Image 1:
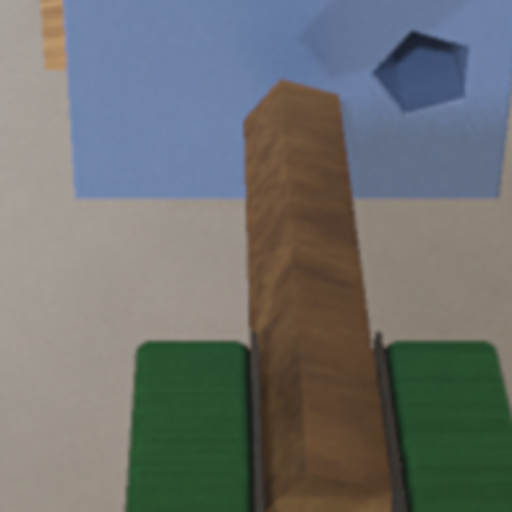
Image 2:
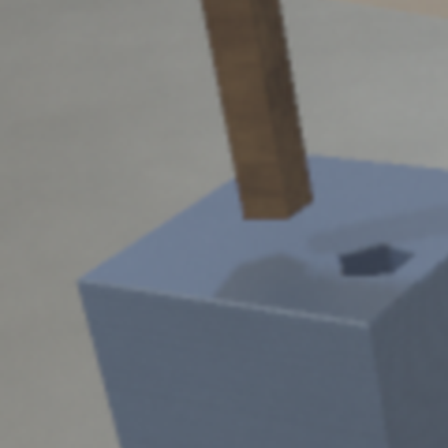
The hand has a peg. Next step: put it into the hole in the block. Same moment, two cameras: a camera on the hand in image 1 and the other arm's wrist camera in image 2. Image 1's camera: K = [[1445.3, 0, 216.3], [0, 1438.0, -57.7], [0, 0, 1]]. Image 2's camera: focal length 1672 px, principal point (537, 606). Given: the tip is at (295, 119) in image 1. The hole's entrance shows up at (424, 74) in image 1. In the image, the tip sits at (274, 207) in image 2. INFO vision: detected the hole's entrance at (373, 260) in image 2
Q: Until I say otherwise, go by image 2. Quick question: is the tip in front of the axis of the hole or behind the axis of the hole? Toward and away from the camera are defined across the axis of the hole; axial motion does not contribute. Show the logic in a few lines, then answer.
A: Image 2: tip at (274, 207), hole at (373, 260)
Image 1: tip at (295, 119), hole at (424, 74)
Let g be the gap along the axis, d the offset away from image 2's camera, and s the offset to the right in image 2
s ≈ -14.8 mm
In image 2 it looks 10.8 mm out along the axis: 0.92 g + 0.4 d + 0.01 s = 10.8
In image 1 it looks 2.2 mm out along the axis: 0.56 g - 0.77 d - 0.3 s = 2.2
Solving: g = 8.1 mm, d = 8.8 mm
Answer: behind

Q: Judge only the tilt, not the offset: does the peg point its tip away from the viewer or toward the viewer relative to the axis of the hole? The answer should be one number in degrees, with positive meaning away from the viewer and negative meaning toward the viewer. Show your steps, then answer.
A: If it were straight, the peg would be seen about 69° from end-on
It's seen about 69° from end-on
Its tail end leans 69 - 69 = 0°
Answer: 0
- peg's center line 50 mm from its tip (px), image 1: (320, 424)
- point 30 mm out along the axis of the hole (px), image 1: (458, 222)
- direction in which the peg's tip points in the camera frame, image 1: [0.00, -0.47, 0.88]
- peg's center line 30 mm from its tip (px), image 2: (241, 25)
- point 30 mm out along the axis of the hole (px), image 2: (347, 81)
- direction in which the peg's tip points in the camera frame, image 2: [0.08, 0.81, 0.58]
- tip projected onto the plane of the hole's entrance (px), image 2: (283, 252)
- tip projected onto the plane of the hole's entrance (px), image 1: (292, 83)

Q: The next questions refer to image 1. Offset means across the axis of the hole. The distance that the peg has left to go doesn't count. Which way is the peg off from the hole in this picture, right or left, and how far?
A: Left, 17.2 mm

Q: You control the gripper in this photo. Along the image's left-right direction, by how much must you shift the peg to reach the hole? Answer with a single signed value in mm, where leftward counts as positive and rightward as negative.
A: -17.2 mm
